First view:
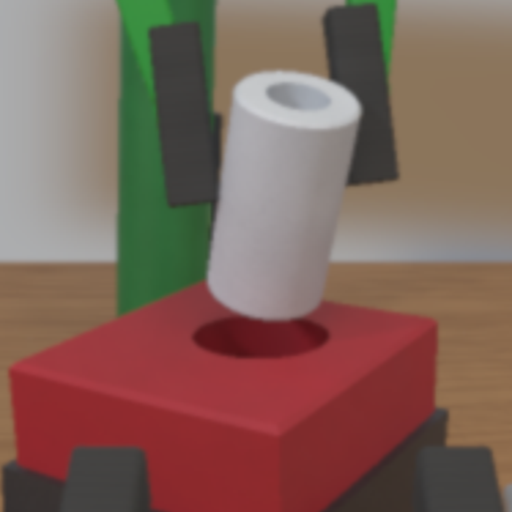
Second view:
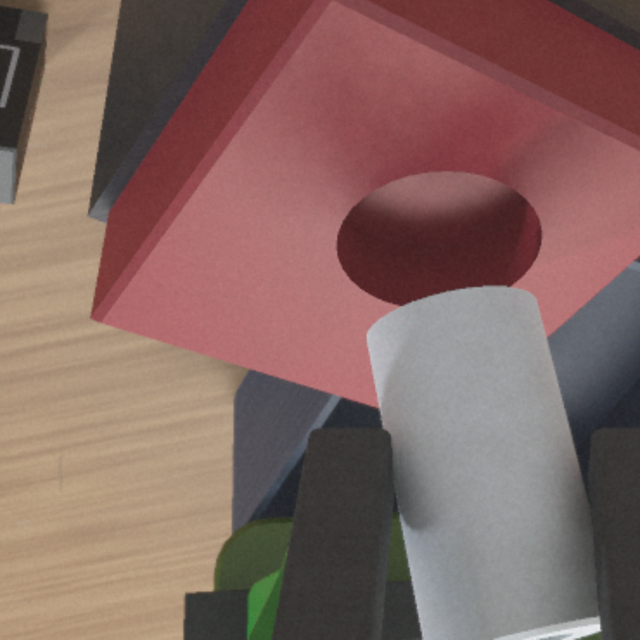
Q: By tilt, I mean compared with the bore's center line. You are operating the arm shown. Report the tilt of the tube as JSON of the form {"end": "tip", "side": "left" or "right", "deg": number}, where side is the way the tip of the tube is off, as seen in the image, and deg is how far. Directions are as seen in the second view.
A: {"end": "tip", "side": "left", "deg": 7}

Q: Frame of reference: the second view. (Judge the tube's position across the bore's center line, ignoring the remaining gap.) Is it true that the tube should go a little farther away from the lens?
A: No

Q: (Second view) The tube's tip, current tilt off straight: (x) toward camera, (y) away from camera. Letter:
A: x

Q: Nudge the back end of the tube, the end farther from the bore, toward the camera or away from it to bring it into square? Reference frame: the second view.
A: Toward the camera

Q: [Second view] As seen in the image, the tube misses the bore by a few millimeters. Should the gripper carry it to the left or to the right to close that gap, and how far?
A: To the left, 0.8 mm
